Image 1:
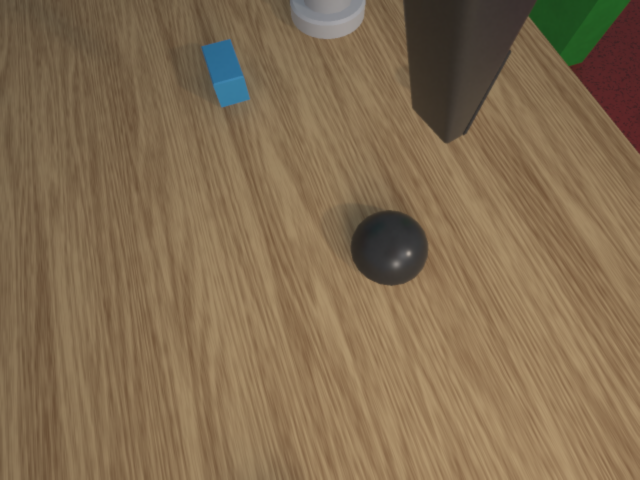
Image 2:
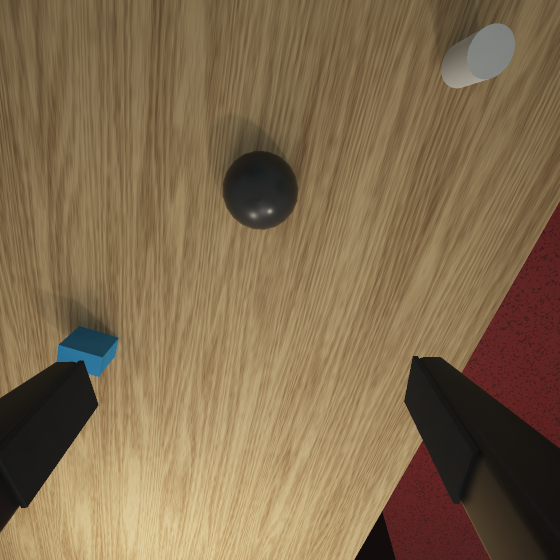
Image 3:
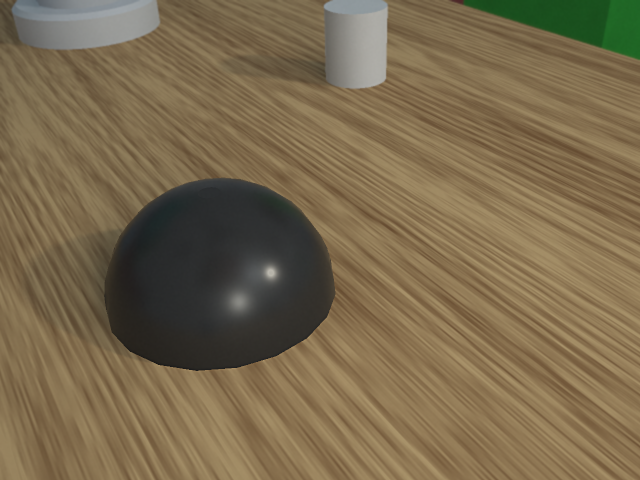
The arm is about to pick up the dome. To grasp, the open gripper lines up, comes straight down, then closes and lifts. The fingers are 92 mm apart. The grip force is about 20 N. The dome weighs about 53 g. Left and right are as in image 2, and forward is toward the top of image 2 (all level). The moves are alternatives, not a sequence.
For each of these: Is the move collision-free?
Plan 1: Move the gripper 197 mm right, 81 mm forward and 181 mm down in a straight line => Yes
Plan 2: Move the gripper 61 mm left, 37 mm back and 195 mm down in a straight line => Yes
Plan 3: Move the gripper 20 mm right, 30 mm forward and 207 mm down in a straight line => No
